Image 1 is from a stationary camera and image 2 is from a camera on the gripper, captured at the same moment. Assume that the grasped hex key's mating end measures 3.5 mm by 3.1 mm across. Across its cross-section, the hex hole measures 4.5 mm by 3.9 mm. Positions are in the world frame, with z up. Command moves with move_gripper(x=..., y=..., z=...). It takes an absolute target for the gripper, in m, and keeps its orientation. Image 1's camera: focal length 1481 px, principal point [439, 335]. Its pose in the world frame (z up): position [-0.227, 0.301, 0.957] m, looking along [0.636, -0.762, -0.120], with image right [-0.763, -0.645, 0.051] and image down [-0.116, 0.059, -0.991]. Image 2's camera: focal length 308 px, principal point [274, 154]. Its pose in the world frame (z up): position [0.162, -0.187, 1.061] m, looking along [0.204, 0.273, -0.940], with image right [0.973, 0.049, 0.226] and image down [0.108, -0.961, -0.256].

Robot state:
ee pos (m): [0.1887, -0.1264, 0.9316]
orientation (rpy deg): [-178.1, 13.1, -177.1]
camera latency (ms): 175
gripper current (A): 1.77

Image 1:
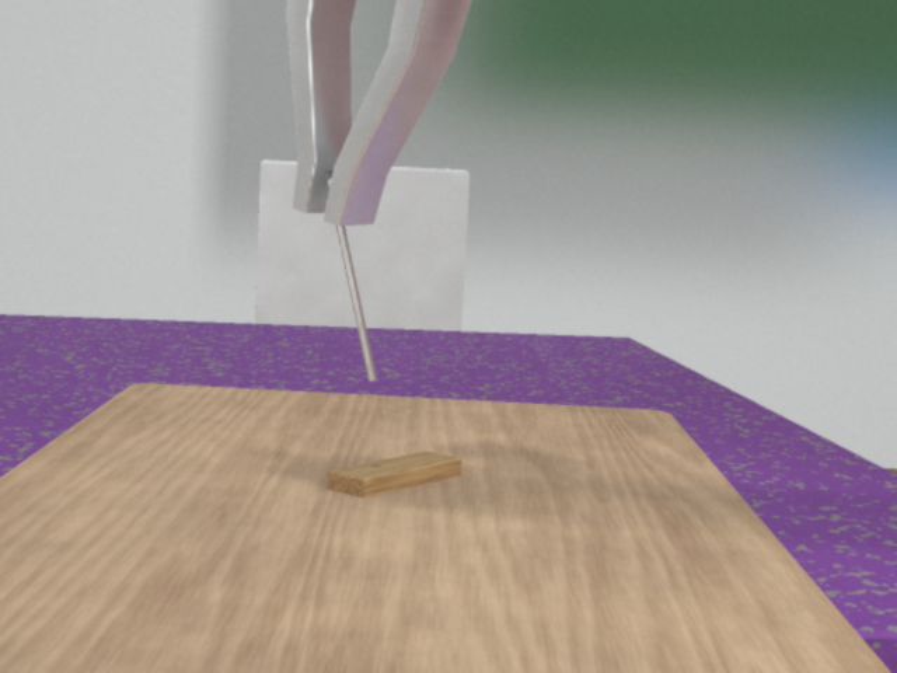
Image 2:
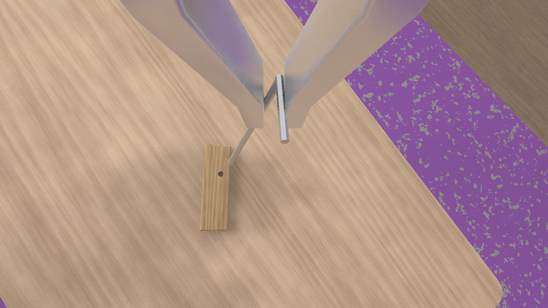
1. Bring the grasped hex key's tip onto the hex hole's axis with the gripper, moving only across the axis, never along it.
move_gripper(x=0.1850, y=-0.1267, z=0.9316)
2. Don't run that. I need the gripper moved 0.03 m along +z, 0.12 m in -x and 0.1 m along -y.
move_gripper(x=0.0687, y=-0.2264, z=0.9616)
